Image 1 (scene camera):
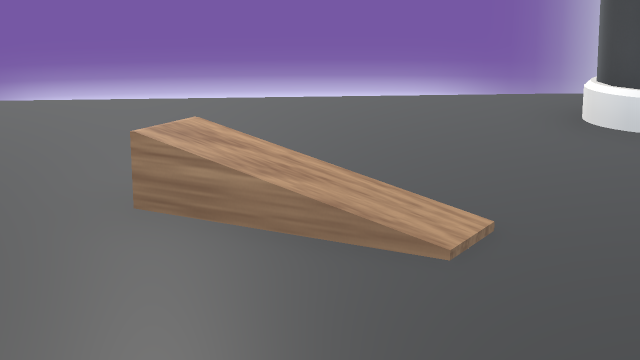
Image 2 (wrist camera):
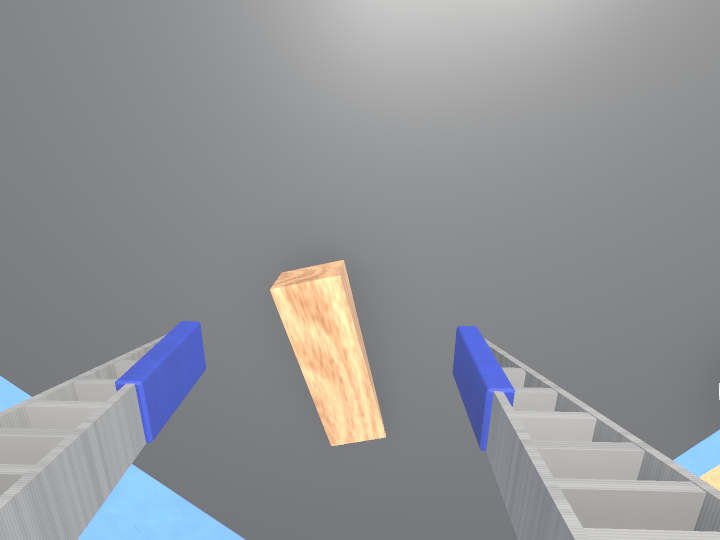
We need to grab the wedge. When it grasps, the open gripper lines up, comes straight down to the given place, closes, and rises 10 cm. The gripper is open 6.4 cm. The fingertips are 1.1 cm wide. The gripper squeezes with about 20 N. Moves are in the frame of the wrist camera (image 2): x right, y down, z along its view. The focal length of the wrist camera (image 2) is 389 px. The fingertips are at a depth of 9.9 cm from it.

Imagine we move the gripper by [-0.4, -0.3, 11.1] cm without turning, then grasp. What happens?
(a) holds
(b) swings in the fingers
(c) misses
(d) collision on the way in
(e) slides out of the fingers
a

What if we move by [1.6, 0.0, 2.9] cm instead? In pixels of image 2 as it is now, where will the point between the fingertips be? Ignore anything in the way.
[383, 330]

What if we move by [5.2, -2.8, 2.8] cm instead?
[492, 244]
